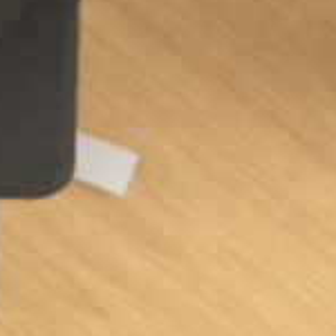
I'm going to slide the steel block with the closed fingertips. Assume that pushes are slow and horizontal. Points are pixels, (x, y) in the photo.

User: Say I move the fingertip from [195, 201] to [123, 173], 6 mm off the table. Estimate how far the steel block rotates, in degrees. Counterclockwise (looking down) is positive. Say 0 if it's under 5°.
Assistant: 0

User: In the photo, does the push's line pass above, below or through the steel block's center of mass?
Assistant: Through it

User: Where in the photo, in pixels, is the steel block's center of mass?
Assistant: [94, 161]

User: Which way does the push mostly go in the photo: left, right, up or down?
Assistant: left
